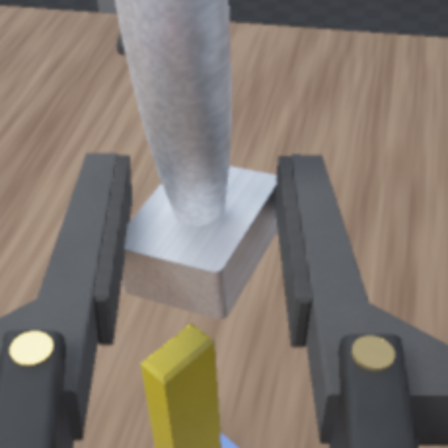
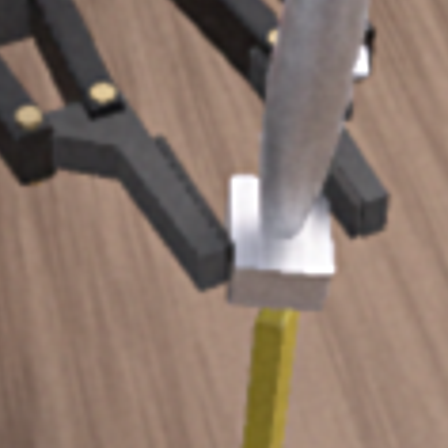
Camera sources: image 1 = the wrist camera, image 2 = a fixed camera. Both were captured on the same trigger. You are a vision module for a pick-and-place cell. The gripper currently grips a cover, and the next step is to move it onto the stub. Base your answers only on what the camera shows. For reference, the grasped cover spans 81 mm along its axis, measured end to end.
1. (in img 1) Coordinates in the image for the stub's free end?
x=177, y=349
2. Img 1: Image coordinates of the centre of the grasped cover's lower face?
x=205, y=257
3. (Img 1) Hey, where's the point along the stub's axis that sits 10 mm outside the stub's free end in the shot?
x=173, y=311
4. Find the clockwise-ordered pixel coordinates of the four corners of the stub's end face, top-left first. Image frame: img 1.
x=146, y=360, x=190, y=325, x=208, y=338, x=164, y=375
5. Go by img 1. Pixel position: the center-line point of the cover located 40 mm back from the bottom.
x=175, y=31
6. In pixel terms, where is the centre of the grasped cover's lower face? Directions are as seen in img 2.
x=272, y=263
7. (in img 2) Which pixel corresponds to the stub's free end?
x=278, y=301
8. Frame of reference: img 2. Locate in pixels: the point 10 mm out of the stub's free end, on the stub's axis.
x=282, y=263
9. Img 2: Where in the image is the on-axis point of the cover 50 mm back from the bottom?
x=318, y=46
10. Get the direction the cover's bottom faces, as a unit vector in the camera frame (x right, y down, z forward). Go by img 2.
[-0.06, 0.66, 0.75]
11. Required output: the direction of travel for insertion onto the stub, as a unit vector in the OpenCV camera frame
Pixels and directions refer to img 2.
[0.01, 0.69, 0.72]
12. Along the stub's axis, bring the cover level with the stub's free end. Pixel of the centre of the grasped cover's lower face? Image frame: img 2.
x=265, y=328
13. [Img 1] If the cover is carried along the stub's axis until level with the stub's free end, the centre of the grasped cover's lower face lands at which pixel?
x=210, y=323
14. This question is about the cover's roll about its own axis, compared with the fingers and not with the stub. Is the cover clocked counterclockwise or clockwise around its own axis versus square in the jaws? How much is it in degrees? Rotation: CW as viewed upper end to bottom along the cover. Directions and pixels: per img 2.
Clockwise, 25°
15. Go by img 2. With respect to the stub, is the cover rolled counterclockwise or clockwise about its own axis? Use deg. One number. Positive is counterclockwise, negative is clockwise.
20
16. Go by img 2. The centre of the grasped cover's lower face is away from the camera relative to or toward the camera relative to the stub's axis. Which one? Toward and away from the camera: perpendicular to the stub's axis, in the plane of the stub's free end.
Toward
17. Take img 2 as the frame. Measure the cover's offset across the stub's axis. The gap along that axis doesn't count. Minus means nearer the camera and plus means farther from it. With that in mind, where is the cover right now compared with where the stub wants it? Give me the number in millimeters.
-7.6 mm
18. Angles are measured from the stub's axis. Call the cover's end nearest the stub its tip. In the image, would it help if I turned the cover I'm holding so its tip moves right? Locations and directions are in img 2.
Yes
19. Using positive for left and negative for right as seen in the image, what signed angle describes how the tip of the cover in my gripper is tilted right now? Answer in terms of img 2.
4°
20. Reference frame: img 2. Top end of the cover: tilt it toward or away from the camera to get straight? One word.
away
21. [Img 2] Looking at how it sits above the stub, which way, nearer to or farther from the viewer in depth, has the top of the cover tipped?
Toward the viewer
